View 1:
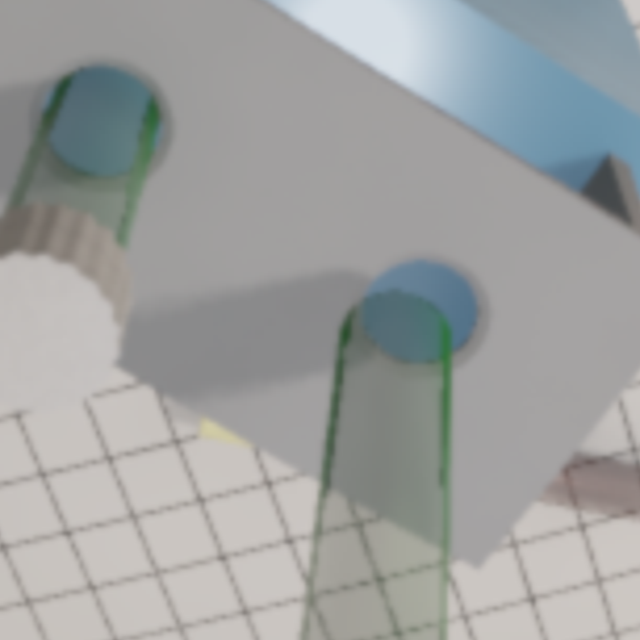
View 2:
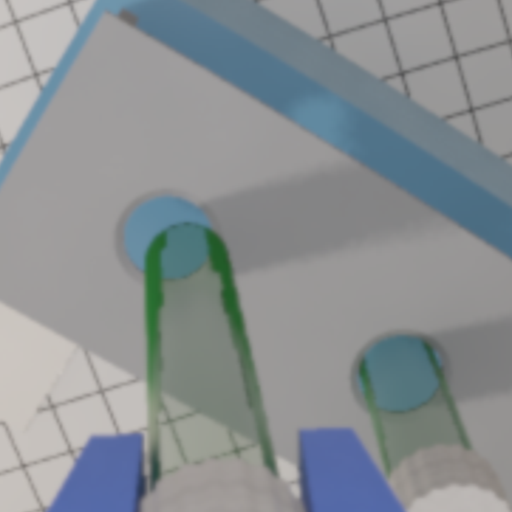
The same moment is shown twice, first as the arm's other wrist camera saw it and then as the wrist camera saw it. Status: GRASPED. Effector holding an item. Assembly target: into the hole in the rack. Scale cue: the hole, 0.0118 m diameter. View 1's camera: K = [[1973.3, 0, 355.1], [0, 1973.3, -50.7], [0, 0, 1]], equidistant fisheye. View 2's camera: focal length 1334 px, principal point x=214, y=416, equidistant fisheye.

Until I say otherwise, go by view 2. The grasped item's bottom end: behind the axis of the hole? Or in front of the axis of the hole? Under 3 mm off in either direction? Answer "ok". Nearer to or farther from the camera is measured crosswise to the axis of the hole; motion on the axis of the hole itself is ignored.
ok
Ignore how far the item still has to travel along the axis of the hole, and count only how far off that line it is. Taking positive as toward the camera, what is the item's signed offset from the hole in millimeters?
-0.7 mm
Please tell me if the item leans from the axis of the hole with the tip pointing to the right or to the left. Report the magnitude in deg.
3 degrees left
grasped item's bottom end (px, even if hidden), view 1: x=395, y=337
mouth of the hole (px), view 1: x=419, y=316
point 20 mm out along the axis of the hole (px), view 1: x=426, y=413
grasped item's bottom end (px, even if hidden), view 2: x=187, y=262
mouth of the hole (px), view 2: x=168, y=240
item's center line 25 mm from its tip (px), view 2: x=195, y=330
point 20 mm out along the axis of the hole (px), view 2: x=163, y=290
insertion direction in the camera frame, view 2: [0.00, -0.42, 0.91]
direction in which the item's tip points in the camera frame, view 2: [-0.06, -0.41, 0.91]
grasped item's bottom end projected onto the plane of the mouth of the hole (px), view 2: x=187, y=247
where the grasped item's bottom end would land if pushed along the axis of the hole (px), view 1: x=394, y=308
